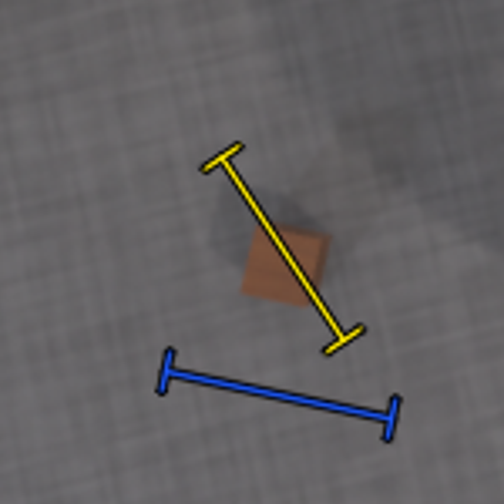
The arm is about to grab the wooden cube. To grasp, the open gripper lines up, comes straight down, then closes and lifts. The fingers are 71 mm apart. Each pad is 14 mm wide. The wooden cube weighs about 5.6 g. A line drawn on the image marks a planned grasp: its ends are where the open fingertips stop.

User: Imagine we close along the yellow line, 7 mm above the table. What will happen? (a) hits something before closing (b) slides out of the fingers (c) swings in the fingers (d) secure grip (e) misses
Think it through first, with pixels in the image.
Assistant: Open fingertips: (222, 157) and (343, 340)
Way in: clear.
The fingers overlap it by 14 mm from their tips.
Width at the pads: 29 mm
Once gripped, the pads press on it head-on.
Weight: about 5.6 g
Center of mass: (287, 262), 0 mm horizontally from the middle of where it's gripped
The pads can hold that.
Answer: d
